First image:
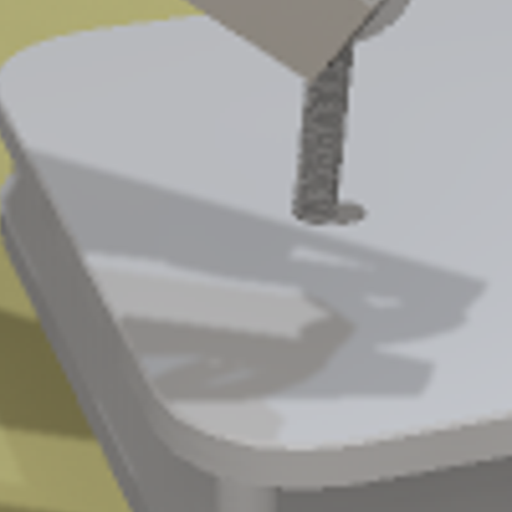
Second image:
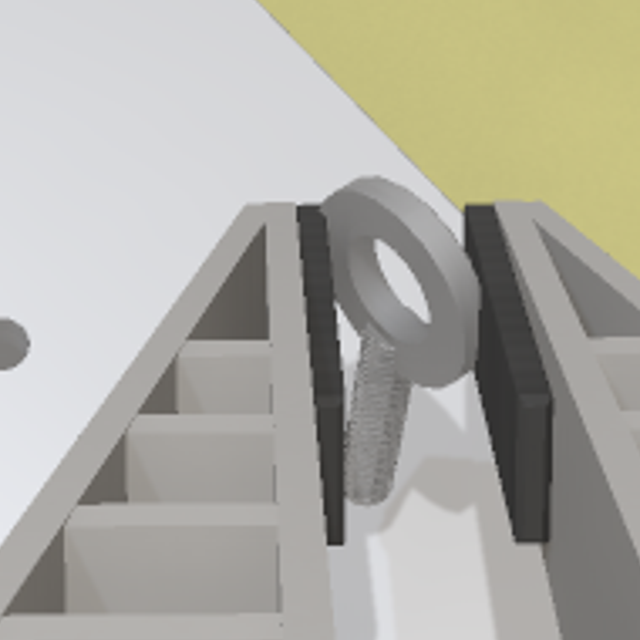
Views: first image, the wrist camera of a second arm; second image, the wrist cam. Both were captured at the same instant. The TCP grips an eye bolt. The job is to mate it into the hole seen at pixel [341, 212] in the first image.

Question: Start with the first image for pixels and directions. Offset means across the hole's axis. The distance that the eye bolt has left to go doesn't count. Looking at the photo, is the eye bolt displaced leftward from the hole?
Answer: Yes
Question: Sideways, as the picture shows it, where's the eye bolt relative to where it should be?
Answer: Too far left
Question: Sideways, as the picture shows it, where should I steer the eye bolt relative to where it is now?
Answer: Further right
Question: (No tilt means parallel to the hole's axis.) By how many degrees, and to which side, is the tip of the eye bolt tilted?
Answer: 7° to the left
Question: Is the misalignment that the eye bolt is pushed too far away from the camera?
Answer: No
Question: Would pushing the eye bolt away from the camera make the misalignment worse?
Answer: No
